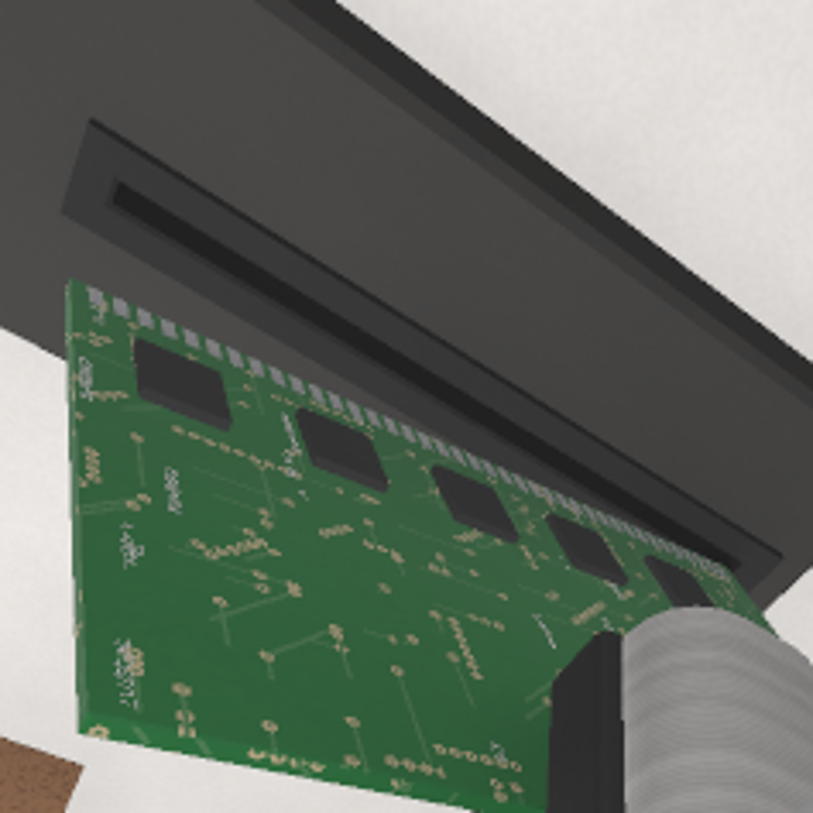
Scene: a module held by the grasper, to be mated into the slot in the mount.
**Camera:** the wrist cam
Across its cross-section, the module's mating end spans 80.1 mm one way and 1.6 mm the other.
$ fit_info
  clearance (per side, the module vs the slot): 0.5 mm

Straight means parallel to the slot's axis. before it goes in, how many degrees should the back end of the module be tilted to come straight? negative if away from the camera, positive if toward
-10°

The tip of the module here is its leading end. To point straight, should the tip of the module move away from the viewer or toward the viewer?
toward

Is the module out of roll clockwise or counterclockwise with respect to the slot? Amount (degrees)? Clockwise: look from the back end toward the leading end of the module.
0°

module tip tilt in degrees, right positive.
-19

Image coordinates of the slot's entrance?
(473, 411)

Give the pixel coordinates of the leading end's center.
(465, 458)

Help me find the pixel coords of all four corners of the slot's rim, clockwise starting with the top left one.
(127, 189), (737, 561), (725, 573), (120, 210)

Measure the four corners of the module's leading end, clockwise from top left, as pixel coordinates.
(92, 286), (716, 562), (709, 571), (87, 303)

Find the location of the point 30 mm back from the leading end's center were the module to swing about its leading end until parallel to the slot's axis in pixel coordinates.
(434, 644)

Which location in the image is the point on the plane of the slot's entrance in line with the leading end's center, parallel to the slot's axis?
(474, 409)
